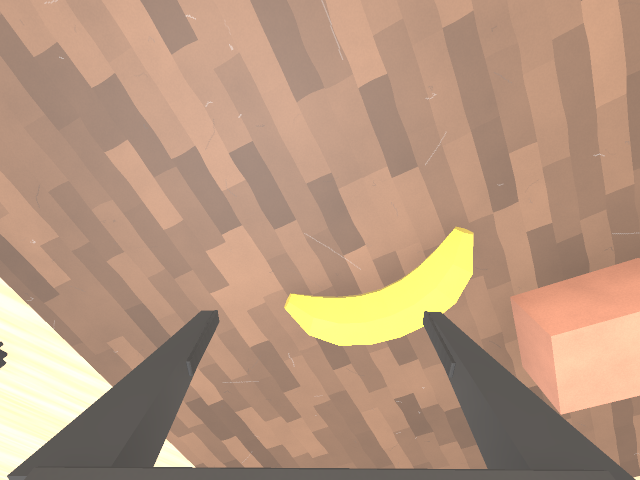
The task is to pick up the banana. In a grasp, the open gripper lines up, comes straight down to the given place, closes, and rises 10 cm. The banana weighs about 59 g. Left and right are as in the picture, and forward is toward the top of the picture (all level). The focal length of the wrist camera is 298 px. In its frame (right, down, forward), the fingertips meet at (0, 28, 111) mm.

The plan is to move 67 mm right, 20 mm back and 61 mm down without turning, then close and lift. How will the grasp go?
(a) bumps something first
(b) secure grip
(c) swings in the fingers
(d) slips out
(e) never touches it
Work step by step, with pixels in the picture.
Open fingertips: (370, 279) and (500, 279)
Their height above the table: 9 mm
Way in: clear.
The fingers overlap it by 18 mm from their tips.
Width at the pads: 44 mm
Once gripped, the pads press on it about 10° from head-on.
Weight: about 59 g
Center of mass: (386, 302), 27 mm horizontally from the middle of where it's gripped
The pads can hold that.
Answer: b

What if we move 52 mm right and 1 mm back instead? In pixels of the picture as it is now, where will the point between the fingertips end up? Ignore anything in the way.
(461, 318)

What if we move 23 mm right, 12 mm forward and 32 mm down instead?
(371, 250)

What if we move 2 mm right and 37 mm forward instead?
(327, 222)

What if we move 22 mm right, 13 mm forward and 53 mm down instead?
(362, 232)
